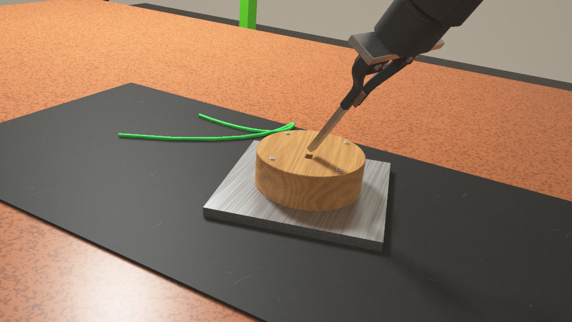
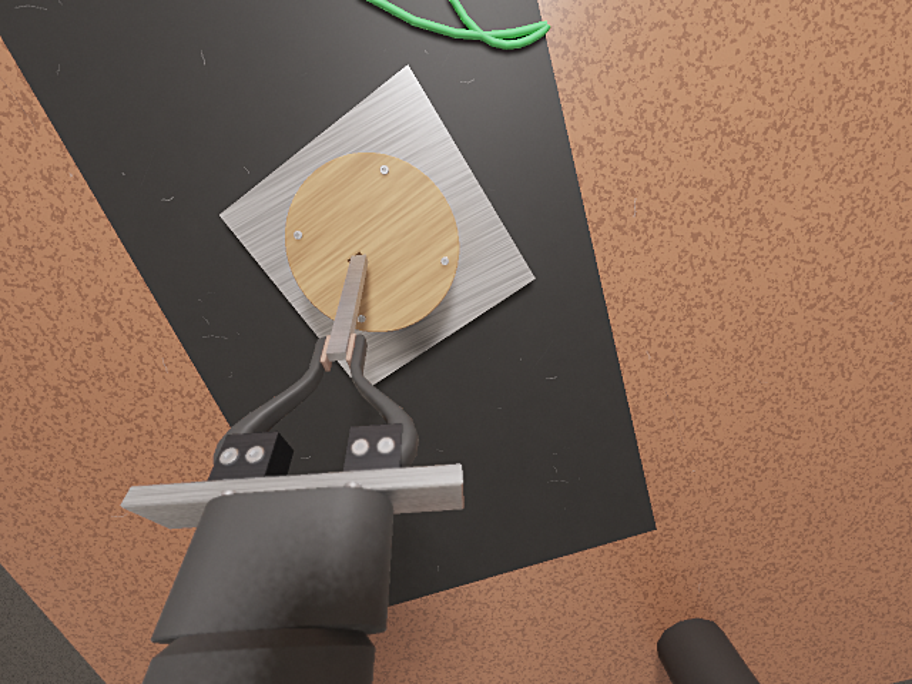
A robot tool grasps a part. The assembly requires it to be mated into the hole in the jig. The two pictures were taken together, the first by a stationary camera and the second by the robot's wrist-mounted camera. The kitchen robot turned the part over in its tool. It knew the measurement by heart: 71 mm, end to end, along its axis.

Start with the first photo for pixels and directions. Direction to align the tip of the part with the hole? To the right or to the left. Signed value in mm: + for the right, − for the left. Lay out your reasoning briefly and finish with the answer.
Leading end at (311, 148), hole at (309, 156)
Gap along the axis ≈ 5.9 mm
Pushed straight in, it lands at (310, 154)
Its miss has a component of 1.5 px to the right
Scale that way ≈ 1.15 px/mm
Offset = 1.5 / 1.15 = 1.3 mm
Answer: -1.3

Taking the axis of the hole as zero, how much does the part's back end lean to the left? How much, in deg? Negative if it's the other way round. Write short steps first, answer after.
Leading end at (311, 148)
50 mm back along its center line: (341, 111)
If it were straight, that would be at (317, 94)
The difference has a component of 25.2 px to the right
At about 1.23 px/mm, that's 25.2 / 1.23 = 20.5 mm
Its back end leans asin(20.5 / 50) = 24° that way, so its leading end points to the left
Answer: -24

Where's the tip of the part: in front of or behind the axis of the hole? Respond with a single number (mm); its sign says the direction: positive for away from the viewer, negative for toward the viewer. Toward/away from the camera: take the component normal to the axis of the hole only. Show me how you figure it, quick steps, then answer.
The first photo: leading end at (311, 148), hole at (309, 156)
The second photo: leading end at (359, 258), hole at (356, 260)
Let g be the gap along the axis, d the offset away from the first photo's camera, and s the offset to the right in the first photo
s ≈ 1.3 mm
In the first photo it looks 6.8 mm out along the axis: 0.91 g + 0.43 d = 6.8
In the second photo it looks -2.1 mm out along the axis: 0.24 g - 0.82 d - 0.51 s = -2.1
Solving: g = 5.8 mm, d = 3.5 mm
Answer: +3.5

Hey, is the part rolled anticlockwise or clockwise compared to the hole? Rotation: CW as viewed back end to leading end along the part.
clockwise

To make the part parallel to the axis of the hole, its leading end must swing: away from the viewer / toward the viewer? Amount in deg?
toward, 21 degrees

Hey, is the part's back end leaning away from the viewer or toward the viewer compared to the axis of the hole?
toward
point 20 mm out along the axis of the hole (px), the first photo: (311, 135)
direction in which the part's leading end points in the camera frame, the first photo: [-0.44, 0.58, 0.68]
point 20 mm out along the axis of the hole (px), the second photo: (346, 262)
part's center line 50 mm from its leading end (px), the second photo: (345, 321)
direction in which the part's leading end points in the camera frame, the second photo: [-0.05, -0.73, 0.68]
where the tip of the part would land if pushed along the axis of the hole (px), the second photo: (362, 258)

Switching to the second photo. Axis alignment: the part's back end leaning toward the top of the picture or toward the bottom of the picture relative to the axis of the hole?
down

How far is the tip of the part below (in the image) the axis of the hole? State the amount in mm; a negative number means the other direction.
-1.3

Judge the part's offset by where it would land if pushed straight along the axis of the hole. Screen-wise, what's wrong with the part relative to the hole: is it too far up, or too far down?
It's too far up on the screen.
